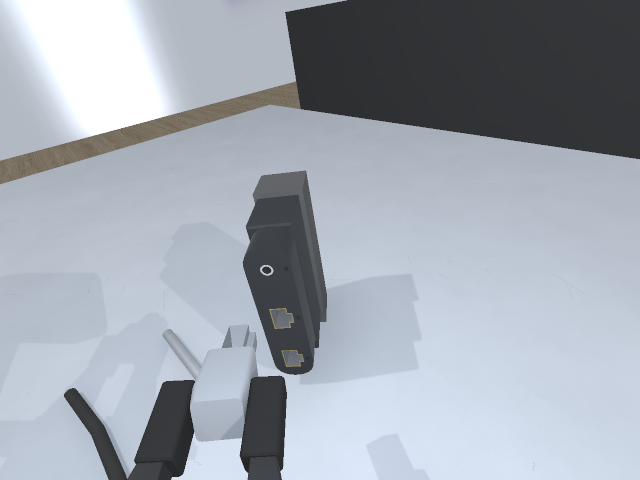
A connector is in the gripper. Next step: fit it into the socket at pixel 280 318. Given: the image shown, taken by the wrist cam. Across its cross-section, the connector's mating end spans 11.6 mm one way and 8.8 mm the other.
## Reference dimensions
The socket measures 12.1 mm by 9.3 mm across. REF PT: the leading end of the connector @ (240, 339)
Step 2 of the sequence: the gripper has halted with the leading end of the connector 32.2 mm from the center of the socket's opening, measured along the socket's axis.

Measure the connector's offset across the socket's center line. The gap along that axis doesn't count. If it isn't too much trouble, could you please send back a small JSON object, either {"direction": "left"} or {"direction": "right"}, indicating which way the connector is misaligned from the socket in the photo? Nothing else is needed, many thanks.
{"direction": "left"}
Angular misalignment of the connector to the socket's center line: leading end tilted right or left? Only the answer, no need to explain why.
left
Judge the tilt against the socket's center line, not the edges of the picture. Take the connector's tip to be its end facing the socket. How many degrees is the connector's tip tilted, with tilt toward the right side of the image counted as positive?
-2°
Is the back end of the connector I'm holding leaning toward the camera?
Yes.
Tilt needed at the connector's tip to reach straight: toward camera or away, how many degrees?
Toward, 17°
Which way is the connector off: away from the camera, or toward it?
toward
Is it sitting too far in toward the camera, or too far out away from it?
Too far in toward the camera
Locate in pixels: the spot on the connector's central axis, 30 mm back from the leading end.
(223, 401)
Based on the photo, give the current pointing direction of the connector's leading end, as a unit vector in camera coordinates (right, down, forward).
[-0.07, -0.29, 0.96]
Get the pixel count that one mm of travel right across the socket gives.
2.1
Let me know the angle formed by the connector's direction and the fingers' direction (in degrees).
19°
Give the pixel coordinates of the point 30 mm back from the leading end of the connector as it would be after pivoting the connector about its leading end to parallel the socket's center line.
(216, 423)
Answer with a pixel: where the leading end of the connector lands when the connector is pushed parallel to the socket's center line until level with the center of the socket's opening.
(258, 280)
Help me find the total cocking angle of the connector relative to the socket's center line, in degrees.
18°
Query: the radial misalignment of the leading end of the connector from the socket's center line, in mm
24.4 mm
